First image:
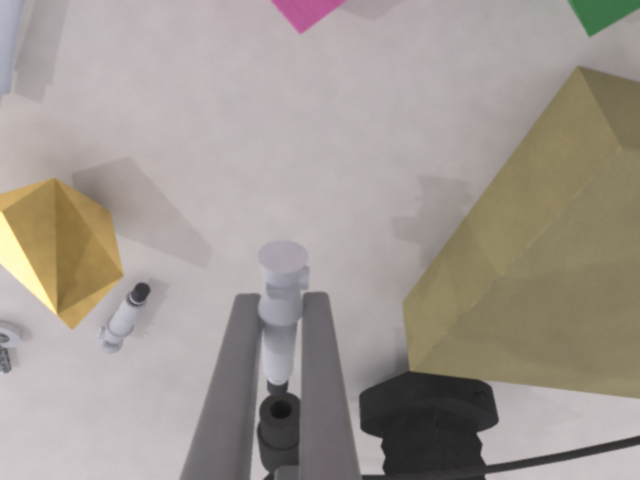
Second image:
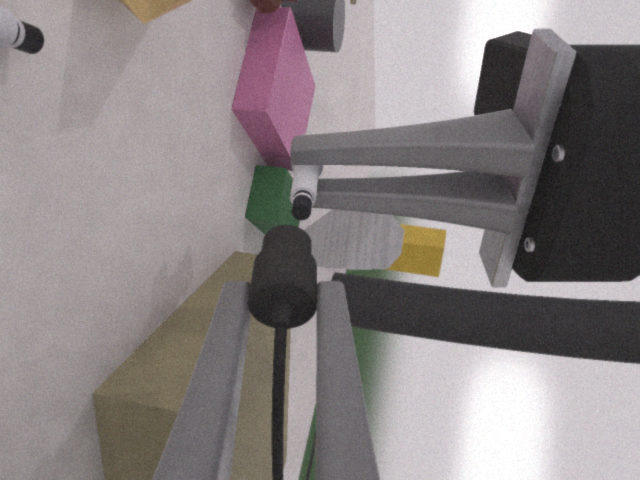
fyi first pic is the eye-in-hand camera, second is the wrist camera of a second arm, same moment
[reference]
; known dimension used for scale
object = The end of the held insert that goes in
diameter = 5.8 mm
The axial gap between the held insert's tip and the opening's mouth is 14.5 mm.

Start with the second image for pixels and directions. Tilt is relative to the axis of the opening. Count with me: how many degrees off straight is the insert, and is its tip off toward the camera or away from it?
5 degrees, toward the camera.
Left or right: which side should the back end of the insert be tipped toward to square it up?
Left
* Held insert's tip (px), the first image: (277, 388)
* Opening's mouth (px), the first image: (281, 409)
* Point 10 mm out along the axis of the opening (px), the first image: (279, 388)
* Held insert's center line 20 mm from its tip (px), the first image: (279, 340)
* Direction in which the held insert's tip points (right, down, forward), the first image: [-0.08, 0.77, 0.63]
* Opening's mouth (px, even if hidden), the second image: (287, 243)
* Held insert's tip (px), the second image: (301, 212)
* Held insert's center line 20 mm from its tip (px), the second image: (305, 181)
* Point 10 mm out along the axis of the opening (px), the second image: (289, 221)
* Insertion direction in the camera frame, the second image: [0.00, 0.62, -0.78]
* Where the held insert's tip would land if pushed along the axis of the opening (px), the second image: (299, 243)
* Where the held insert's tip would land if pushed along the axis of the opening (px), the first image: (280, 419)
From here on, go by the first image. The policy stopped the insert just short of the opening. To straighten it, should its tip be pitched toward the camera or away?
Its tip should be pitched toward the camera.
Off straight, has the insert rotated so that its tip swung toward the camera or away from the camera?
Away from the camera
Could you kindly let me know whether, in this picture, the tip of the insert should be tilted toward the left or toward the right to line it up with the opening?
The tip should be tilted toward the right.
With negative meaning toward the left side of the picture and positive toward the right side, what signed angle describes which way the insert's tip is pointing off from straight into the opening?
-5°
